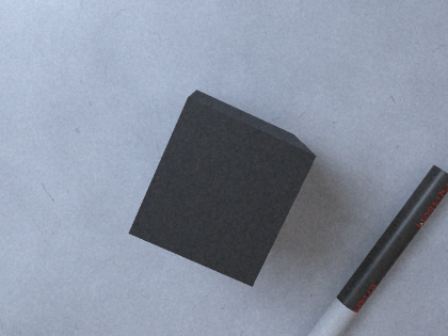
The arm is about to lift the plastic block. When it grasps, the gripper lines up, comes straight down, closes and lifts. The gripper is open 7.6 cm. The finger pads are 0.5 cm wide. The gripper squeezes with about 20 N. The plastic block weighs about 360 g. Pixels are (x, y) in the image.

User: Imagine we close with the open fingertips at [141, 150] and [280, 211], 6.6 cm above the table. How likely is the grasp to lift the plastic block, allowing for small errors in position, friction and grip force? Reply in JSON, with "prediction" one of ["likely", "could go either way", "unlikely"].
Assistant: {"prediction": "could go either way"}
